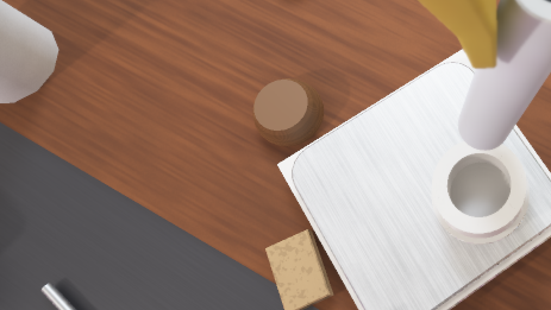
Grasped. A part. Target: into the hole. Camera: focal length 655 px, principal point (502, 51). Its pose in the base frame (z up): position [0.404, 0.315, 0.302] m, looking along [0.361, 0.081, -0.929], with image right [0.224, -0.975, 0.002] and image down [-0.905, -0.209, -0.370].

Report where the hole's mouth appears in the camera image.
(479, 184)
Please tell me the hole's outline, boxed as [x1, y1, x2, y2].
[447, 153, 511, 217]
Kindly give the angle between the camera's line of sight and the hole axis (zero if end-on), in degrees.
10.4
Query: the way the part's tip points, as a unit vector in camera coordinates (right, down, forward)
[-0.16, 0.37, 0.92]
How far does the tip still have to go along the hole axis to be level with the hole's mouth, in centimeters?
Unclear from nearly end-on: about 0.00 to 2.80 cm. A side view would help.
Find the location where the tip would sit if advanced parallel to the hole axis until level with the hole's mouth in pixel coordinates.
(485, 135)
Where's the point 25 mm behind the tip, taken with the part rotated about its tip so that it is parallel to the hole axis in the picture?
(482, 105)
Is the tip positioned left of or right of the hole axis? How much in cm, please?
0.21 cm right
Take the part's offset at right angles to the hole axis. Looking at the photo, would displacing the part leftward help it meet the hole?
Yes
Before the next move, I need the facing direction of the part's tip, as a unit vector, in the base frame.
[-0.04, 0.15, -0.99]
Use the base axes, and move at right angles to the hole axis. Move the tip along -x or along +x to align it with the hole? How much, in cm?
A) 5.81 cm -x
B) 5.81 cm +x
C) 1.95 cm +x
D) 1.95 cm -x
D
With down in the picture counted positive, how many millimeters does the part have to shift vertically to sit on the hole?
19.6 mm
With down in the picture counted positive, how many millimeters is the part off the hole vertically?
-19.6 mm
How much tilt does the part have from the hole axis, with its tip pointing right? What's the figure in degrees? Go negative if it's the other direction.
-8.9
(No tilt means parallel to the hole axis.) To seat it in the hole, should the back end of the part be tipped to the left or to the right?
left
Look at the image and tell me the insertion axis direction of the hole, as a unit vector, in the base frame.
[0.00, 0.00, -1.00]
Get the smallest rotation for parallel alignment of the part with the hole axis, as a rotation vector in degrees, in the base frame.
[-9, -2, 0]
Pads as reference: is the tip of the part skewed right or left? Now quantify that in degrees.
8.9 deg left
